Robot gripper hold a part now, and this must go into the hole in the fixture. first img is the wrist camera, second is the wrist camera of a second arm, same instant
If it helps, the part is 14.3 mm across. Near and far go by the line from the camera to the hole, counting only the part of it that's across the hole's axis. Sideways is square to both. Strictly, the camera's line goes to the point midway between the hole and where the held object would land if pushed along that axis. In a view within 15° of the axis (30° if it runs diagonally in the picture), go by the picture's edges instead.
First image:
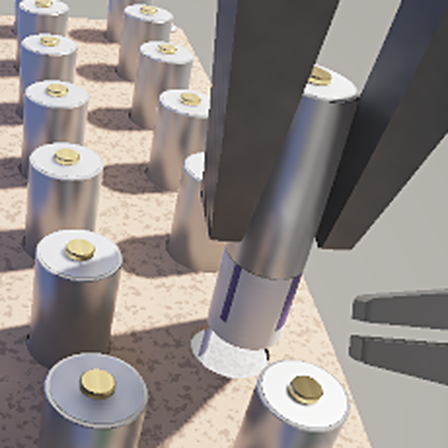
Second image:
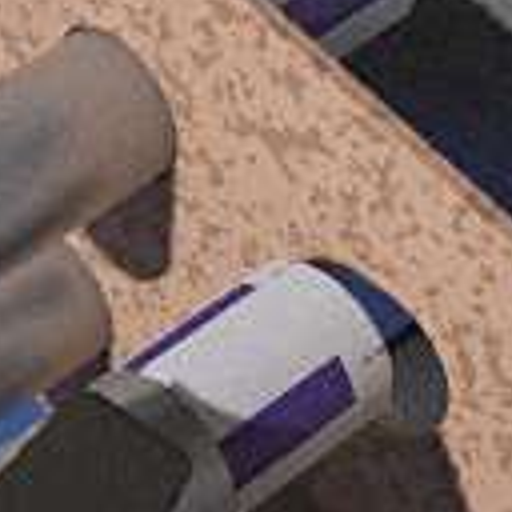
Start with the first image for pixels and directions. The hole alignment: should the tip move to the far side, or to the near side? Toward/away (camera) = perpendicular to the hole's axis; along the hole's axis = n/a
Near side
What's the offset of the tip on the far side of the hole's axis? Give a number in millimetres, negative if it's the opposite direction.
3.5
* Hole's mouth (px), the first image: (230, 348)
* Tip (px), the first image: (243, 325)
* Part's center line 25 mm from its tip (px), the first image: (277, 213)
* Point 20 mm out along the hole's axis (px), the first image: (256, 263)
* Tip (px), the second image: (323, 336)
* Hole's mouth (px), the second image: (372, 353)
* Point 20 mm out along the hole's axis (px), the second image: (187, 489)
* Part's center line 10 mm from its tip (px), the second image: (231, 403)
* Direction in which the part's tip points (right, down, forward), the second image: [0.80, -0.50, 0.34]
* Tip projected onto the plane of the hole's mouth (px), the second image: (355, 313)
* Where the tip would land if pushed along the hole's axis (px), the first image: (239, 339)
